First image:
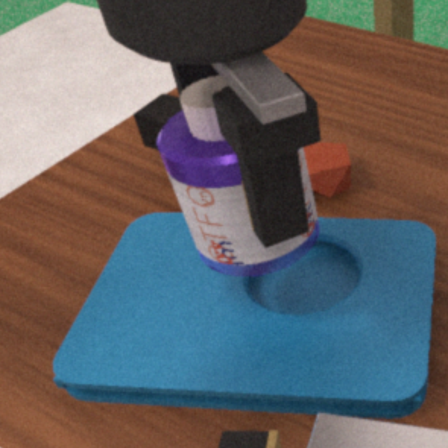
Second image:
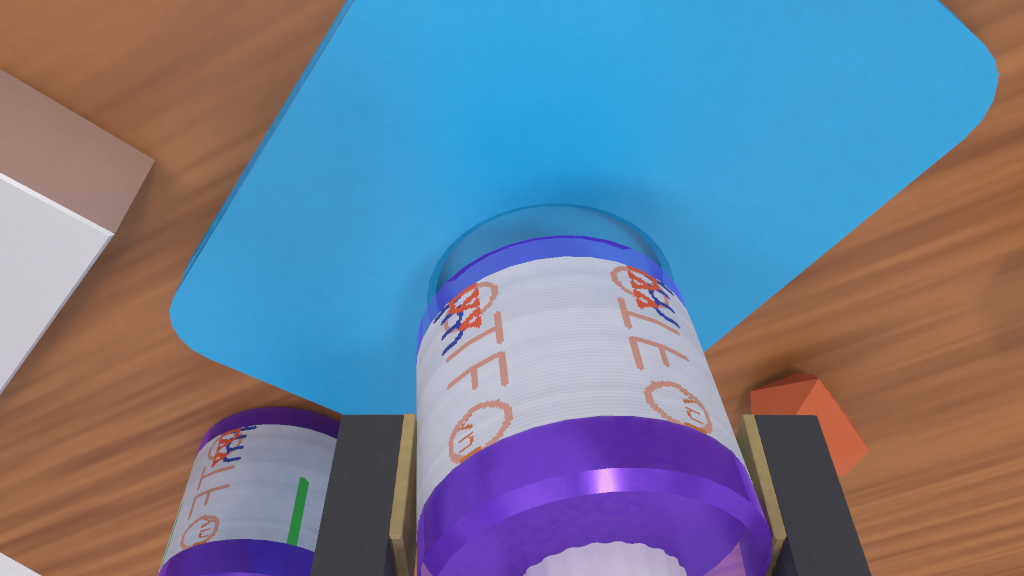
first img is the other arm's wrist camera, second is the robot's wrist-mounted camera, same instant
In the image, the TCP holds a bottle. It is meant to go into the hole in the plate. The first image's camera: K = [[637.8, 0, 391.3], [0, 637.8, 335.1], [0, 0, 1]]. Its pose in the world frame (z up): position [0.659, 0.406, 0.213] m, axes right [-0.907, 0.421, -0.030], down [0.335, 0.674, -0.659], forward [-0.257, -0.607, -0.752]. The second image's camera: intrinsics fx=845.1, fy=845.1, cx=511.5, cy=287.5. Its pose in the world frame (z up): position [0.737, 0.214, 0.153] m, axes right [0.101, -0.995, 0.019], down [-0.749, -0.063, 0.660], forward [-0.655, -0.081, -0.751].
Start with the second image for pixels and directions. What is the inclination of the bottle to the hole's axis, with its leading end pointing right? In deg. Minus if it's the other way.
-4

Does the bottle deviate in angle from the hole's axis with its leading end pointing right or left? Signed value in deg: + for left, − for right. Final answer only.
4

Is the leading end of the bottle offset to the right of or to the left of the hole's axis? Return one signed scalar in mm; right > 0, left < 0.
-0.3

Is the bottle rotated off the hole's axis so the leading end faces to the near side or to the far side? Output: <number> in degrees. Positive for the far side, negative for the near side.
1

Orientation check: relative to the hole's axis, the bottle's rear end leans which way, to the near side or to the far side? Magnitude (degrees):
near side, 1°

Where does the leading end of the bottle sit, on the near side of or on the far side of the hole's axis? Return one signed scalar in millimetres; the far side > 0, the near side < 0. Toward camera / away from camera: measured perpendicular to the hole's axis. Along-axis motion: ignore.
-16.7

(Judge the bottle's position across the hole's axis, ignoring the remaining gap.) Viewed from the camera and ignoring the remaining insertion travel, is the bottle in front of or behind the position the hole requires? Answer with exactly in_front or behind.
in_front

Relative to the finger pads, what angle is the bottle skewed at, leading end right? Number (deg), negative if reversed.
-5
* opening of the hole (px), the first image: [303, 271]
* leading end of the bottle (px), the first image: [260, 240]
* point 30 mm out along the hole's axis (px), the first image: [293, 219]
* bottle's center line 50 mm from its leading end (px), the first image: [227, 130]
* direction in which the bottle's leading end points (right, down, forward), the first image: [0.09, 0.69, 0.72]
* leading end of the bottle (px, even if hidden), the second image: [551, 338]
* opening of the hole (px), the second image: [550, 304]
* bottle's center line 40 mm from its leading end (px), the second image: [584, 517]
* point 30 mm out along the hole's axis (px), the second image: [558, 405]
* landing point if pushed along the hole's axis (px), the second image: [544, 246]
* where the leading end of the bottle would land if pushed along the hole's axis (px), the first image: [271, 287]

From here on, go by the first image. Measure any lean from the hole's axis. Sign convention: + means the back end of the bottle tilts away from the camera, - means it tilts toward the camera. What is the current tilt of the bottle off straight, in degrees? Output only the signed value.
+3

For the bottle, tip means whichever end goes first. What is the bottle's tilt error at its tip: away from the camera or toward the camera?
The tip is off by 3° toward the camera.

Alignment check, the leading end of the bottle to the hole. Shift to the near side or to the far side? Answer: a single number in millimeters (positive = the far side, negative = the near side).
6.4
